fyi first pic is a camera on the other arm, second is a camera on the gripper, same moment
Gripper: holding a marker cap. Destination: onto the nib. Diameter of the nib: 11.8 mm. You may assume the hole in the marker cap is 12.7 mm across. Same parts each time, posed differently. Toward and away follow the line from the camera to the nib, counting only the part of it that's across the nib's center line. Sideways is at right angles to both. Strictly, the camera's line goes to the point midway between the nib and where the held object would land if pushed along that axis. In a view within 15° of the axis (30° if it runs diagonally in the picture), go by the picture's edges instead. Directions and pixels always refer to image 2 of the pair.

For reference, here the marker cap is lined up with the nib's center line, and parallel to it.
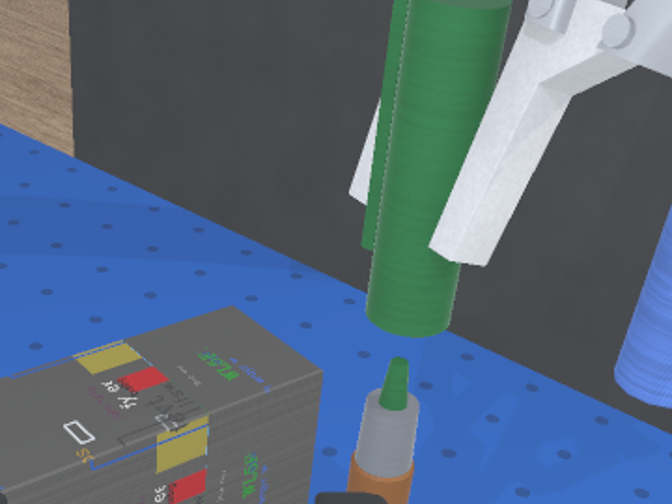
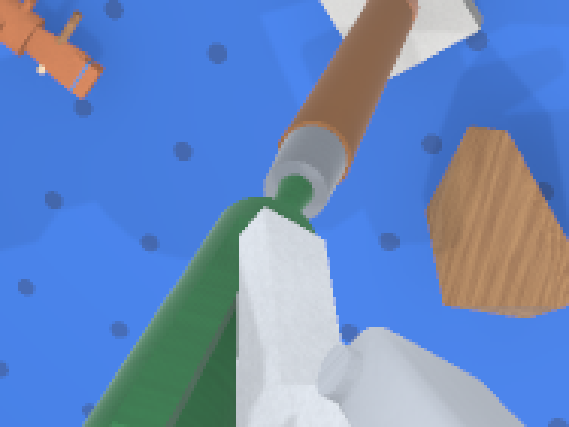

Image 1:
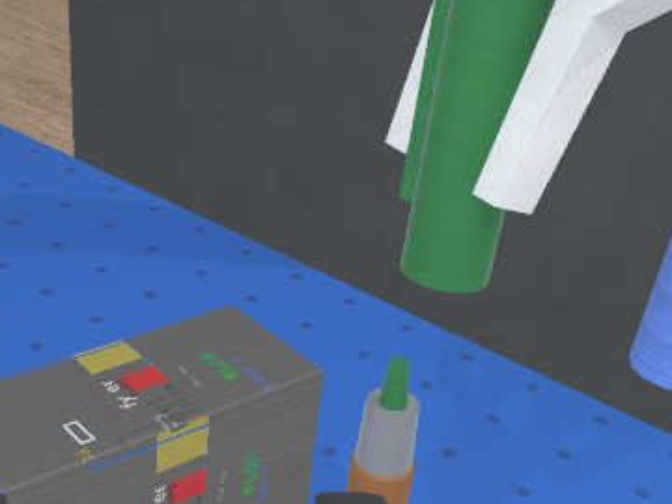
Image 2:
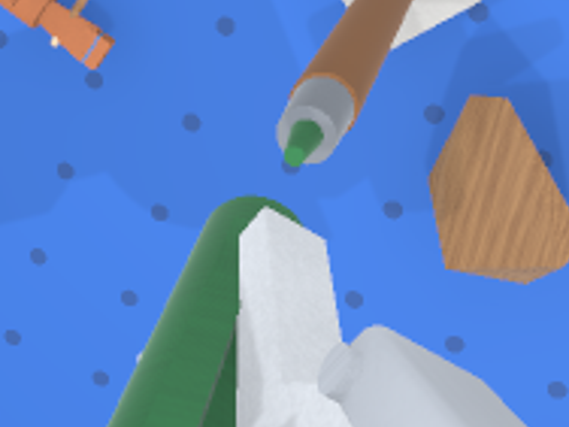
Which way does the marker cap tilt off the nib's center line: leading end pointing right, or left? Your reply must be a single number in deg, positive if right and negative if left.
-4
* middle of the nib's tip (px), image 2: (294, 156)
